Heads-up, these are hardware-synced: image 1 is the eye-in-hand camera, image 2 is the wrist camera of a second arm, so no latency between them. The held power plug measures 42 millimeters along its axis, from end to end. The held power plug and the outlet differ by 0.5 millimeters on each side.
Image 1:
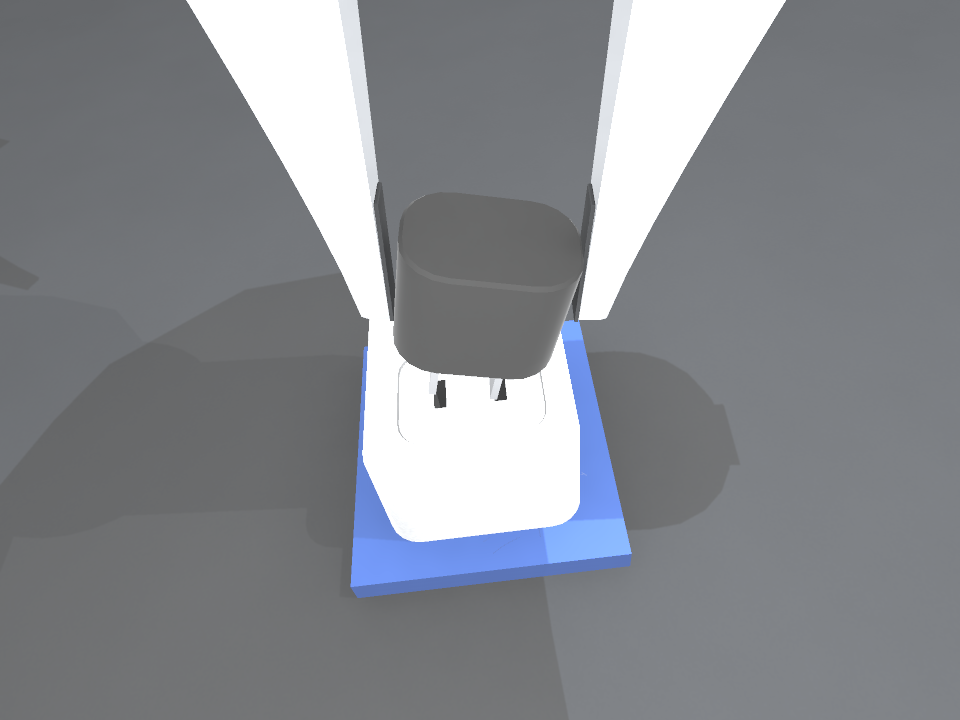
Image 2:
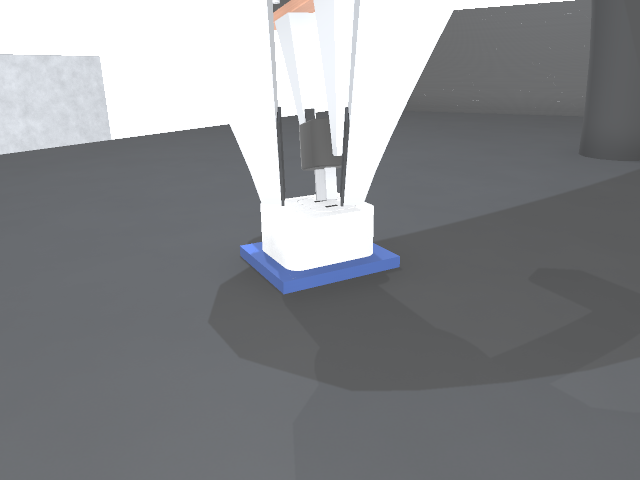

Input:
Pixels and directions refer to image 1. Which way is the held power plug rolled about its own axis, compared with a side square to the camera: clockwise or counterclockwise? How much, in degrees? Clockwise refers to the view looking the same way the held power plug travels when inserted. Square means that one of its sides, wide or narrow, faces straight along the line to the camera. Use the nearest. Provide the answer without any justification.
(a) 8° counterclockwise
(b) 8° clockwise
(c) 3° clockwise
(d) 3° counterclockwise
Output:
a

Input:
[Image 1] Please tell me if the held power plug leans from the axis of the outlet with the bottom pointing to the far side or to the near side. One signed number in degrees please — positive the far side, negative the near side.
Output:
6

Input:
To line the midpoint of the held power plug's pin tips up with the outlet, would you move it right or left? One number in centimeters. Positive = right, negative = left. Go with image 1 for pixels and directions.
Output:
0.11

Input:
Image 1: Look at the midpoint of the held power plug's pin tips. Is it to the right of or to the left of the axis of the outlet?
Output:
Left

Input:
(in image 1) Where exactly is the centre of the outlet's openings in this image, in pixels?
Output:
(469, 390)

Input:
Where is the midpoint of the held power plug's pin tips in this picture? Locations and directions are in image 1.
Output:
(463, 385)

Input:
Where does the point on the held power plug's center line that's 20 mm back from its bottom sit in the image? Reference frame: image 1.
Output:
(475, 324)

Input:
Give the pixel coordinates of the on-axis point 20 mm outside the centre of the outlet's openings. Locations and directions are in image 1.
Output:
(456, 326)

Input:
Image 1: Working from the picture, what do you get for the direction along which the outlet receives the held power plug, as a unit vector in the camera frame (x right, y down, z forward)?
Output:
[0.10, 0.64, 0.76]

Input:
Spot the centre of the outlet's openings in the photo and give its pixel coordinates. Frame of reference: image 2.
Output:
(325, 203)

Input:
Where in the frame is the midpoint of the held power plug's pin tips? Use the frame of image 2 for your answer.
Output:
(326, 200)

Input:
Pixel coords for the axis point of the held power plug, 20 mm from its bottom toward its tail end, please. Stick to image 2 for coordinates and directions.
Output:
(324, 163)

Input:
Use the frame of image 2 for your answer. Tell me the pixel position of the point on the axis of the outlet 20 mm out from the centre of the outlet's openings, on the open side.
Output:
(325, 167)

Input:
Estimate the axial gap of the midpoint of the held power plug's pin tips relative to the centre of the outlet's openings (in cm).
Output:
0.20

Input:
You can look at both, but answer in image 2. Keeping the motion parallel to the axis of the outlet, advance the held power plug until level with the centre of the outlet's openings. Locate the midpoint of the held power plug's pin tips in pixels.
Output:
(326, 203)

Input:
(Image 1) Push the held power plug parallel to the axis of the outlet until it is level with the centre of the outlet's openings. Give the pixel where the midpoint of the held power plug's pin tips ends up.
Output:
(464, 390)

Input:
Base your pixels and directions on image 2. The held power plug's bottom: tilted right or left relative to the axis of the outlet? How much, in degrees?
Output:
3° right

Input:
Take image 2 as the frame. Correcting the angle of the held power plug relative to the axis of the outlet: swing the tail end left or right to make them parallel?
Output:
Right

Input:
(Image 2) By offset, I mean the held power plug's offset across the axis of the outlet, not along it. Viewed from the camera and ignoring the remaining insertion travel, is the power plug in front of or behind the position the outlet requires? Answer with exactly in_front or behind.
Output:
in_front

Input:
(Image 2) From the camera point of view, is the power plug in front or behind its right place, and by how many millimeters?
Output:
In front, 1.0 mm
